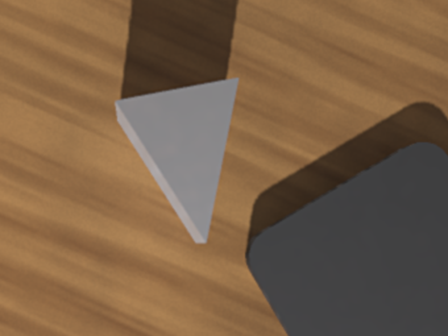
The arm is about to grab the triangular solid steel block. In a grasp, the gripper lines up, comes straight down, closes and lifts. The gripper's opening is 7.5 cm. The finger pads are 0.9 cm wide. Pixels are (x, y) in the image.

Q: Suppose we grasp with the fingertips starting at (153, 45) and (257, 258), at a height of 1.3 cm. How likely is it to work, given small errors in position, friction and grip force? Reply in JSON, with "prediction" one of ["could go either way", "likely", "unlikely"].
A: {"prediction": "could go either way"}
